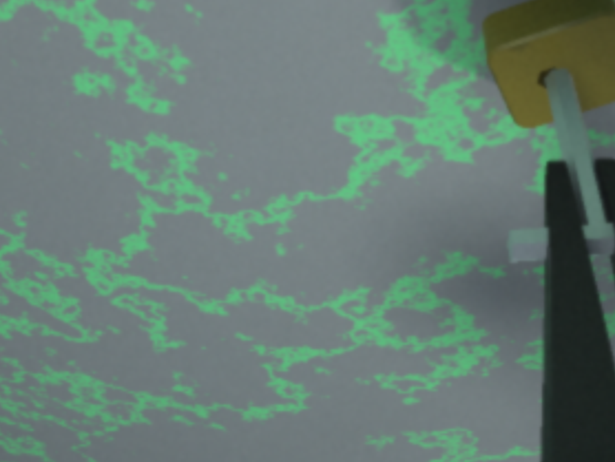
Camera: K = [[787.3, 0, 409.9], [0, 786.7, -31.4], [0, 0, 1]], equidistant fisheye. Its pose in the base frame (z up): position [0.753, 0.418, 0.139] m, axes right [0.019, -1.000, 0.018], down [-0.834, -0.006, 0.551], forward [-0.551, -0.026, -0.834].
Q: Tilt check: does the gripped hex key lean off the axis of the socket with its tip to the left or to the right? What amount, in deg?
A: 0°

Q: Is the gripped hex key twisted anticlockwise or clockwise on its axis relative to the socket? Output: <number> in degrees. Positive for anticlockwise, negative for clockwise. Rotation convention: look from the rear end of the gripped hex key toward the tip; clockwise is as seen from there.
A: -21

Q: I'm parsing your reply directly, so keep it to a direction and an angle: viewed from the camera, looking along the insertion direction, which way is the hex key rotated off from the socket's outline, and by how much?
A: clockwise 21°

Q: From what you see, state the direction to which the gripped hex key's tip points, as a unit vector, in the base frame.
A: [0.00, 0.00, -1.00]

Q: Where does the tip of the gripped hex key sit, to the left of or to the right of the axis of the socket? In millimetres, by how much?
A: Right, 1.7 mm

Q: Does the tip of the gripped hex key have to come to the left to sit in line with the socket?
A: Yes

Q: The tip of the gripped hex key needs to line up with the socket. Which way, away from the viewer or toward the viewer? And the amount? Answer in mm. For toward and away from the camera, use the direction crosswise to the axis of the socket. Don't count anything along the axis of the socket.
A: Away, 4.1 mm

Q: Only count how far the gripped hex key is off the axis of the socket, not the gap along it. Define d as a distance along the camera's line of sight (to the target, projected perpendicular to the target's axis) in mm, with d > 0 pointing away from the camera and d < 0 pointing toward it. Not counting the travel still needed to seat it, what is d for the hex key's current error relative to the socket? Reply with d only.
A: -4.1

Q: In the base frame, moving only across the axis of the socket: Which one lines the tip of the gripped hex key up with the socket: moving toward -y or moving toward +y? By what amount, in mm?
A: +y, 0.4 mm

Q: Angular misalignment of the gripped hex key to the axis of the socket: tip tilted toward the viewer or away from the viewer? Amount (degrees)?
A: 0°

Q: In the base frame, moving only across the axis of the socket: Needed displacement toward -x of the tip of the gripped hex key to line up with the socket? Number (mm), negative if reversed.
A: 4.4
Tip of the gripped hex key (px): (558, 77)
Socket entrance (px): (550, 78)
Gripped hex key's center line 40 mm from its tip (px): (593, 227)
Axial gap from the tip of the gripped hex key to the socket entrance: 4.7 mm
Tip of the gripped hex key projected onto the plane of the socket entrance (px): (554, 63)
